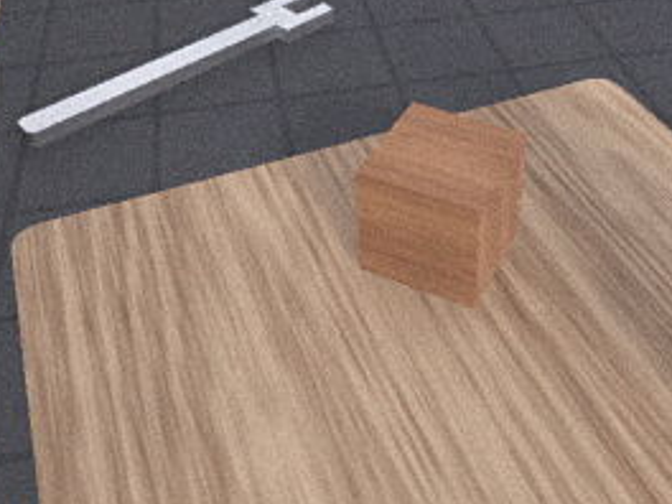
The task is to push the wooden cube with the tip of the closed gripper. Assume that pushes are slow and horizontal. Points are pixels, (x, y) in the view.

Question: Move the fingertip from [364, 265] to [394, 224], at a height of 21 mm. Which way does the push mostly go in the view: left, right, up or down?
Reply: up

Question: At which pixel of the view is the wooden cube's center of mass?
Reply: [442, 201]

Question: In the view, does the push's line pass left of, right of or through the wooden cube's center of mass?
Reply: Left of it

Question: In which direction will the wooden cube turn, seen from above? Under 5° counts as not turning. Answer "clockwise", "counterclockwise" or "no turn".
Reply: clockwise
